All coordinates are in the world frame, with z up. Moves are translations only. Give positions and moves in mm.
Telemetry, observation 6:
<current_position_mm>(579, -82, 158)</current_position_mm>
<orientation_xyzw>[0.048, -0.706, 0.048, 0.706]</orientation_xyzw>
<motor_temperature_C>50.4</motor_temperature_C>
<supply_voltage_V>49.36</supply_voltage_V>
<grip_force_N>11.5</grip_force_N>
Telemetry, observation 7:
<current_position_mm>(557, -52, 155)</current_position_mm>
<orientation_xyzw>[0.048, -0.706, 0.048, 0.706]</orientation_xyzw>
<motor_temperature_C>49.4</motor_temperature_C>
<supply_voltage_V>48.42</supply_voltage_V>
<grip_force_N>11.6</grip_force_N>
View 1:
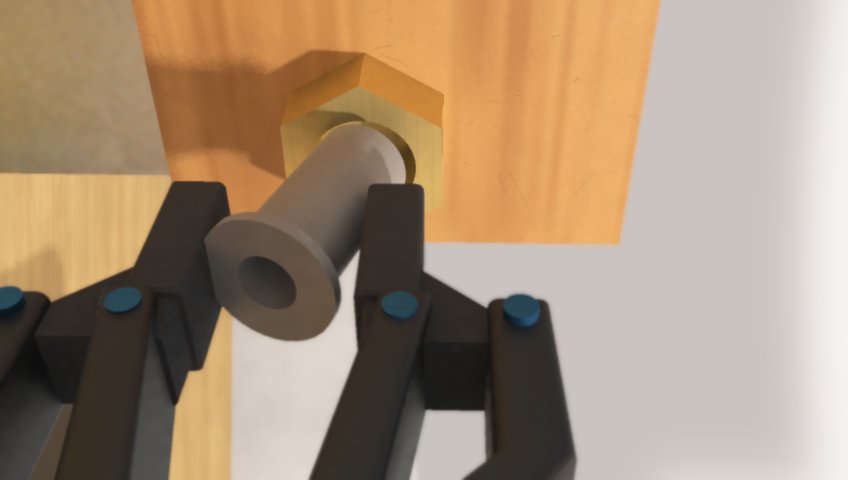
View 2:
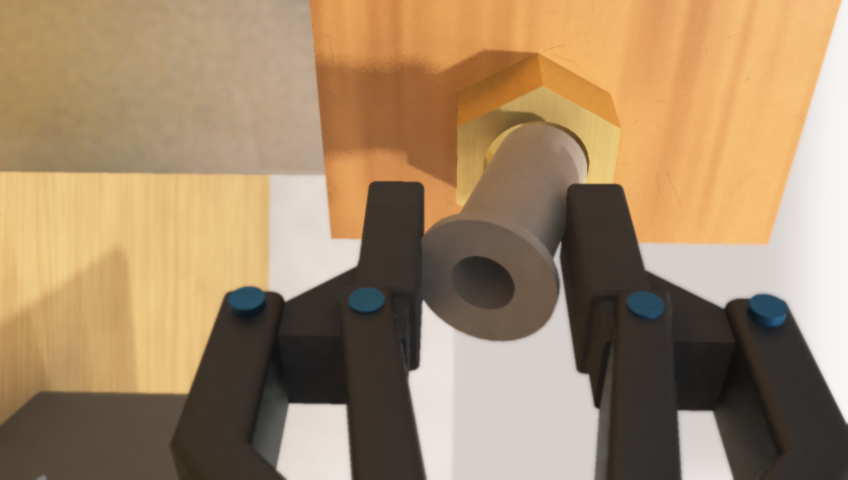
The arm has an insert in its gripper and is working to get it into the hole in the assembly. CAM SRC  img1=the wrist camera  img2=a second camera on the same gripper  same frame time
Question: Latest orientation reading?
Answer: [0.048, -0.706, 0.048, 0.706]
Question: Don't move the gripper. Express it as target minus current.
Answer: (0, 0, 0)
